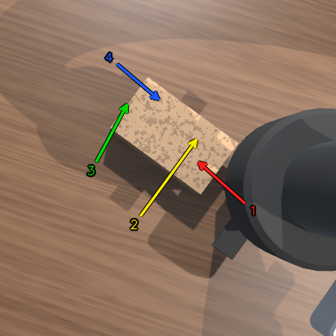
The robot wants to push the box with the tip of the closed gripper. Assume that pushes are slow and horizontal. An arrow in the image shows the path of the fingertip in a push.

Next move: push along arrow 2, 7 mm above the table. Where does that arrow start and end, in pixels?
From [141, 215] to [196, 140]

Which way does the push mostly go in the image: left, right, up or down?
up

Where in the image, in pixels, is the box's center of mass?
[171, 136]

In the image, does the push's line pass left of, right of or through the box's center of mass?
Right of it

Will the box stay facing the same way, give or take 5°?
No
